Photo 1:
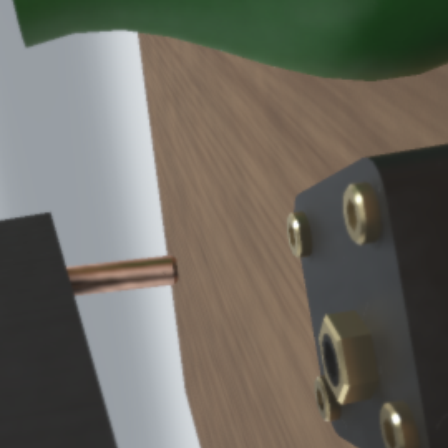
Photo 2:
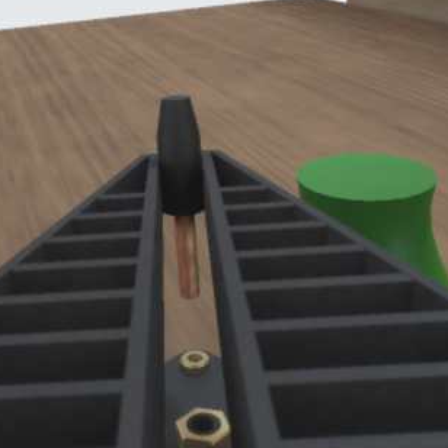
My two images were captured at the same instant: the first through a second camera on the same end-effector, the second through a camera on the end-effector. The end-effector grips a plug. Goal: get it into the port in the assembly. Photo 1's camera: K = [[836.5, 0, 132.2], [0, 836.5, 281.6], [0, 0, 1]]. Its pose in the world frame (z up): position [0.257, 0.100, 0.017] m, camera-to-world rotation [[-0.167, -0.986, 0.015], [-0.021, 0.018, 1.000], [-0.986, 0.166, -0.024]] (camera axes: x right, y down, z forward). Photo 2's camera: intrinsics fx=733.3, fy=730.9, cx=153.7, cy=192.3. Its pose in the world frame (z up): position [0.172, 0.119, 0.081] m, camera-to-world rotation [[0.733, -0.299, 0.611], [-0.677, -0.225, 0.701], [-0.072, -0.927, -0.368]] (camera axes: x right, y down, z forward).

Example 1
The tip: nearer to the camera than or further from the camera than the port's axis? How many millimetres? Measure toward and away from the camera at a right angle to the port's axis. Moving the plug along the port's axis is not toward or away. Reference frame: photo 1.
15 mm further

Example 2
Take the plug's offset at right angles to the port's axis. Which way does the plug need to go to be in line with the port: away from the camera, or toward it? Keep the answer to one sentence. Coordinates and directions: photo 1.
It needs to go toward the camera.

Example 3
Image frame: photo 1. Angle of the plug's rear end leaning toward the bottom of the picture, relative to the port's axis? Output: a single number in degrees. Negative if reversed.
-3

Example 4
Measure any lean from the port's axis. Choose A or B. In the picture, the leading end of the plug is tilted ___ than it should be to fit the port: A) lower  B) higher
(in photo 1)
A

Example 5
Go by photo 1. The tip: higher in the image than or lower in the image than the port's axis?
higher

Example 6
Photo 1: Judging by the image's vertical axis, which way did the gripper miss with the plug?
Up

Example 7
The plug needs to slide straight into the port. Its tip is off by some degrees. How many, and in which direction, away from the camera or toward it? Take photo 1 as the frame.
4 degrees, toward the camera.

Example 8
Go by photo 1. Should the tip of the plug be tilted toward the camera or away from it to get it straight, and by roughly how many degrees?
Away from the camera, 4°

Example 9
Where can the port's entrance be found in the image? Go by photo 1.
(330, 360)

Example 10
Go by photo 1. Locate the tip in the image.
(177, 269)

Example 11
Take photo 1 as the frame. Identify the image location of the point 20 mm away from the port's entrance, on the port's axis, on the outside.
(158, 389)

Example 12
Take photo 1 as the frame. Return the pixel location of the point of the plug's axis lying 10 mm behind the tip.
(103, 277)

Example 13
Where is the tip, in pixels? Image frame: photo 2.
(190, 296)

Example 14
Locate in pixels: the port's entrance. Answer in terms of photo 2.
(203, 424)

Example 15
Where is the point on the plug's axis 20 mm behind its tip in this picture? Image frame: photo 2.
(183, 199)

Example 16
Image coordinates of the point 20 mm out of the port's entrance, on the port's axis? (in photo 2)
(197, 327)

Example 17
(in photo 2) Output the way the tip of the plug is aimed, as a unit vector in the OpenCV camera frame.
[0.08, 0.96, 0.28]

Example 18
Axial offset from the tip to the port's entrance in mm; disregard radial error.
14 mm

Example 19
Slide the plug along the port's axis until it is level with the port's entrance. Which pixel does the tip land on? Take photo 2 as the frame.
(193, 357)

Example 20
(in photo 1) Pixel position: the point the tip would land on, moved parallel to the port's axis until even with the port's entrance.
(283, 251)
